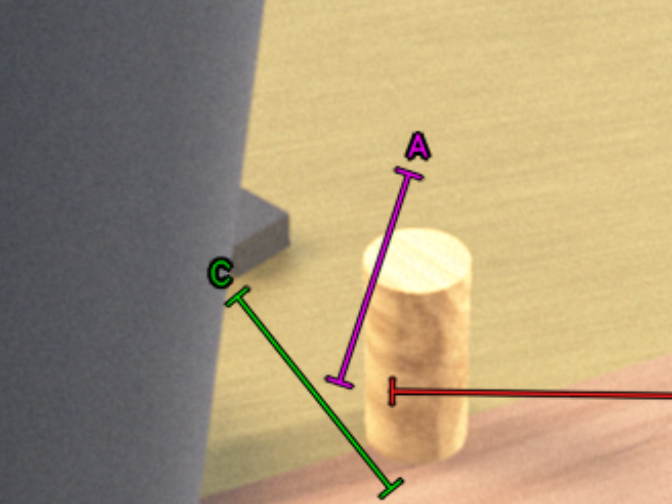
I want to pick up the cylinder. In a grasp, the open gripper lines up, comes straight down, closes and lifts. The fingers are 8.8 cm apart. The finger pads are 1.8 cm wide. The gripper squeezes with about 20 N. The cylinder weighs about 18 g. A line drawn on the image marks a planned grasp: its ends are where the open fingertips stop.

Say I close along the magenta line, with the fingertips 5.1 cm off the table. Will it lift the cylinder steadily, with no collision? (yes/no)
yes
